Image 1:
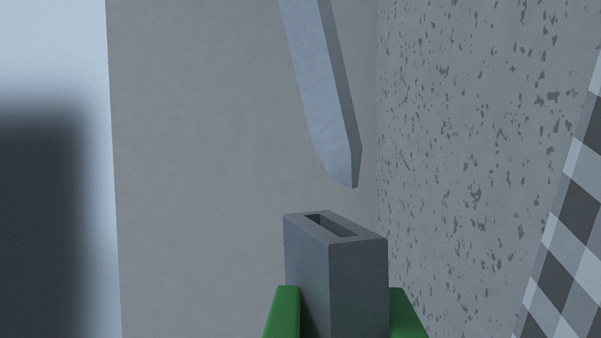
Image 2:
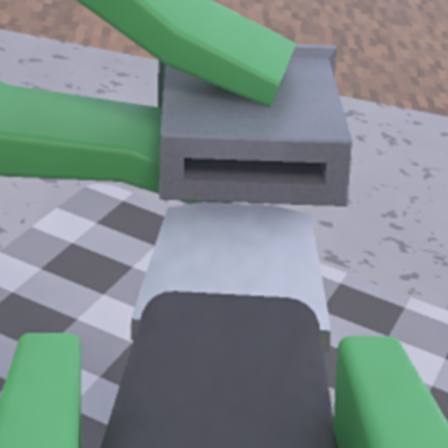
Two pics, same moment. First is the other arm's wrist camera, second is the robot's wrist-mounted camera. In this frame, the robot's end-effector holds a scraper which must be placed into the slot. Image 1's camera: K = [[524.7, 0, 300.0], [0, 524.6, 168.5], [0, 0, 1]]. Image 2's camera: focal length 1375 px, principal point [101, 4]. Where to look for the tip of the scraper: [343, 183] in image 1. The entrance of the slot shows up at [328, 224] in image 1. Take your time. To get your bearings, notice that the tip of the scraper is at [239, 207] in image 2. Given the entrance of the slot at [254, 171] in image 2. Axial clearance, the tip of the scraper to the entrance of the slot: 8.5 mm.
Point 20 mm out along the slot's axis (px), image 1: [325, 124]
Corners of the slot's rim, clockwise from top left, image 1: [303, 215], [319, 213], [359, 235], [340, 237]
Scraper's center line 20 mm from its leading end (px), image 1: [320, 83]
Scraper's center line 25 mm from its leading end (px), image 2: [236, 245]
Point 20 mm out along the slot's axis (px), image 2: [260, 226]
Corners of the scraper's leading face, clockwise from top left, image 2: [203, 202], [275, 205], [275, 213], [203, 209]
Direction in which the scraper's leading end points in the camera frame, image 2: [0.11, -0.06, 0.99]
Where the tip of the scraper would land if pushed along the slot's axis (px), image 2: [237, 185]
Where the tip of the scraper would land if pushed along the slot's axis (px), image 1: [344, 225]

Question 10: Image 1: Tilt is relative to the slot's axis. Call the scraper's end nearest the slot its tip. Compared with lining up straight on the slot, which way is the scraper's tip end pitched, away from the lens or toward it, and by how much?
Away from the lens, 7°

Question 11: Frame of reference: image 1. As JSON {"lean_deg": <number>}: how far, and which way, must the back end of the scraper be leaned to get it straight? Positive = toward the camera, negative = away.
{"lean_deg": -7}

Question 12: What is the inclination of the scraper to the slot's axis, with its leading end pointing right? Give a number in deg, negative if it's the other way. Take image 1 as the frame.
+11

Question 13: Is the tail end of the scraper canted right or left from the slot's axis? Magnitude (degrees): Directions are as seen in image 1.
Left, 11°

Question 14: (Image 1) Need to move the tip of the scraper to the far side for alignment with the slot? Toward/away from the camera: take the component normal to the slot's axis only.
Yes

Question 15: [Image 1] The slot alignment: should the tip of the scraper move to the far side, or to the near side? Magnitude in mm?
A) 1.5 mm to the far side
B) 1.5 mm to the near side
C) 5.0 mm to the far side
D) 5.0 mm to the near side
A

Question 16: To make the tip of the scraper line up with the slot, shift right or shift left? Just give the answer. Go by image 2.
Right

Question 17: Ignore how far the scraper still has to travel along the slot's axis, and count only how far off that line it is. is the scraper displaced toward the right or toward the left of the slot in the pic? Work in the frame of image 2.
toward the left
